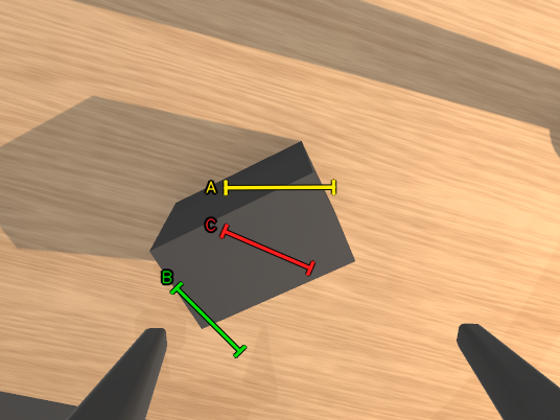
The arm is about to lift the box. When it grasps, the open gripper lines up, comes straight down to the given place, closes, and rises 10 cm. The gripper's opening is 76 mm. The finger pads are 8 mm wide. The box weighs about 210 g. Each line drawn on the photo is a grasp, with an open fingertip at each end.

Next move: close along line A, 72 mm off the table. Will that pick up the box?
No
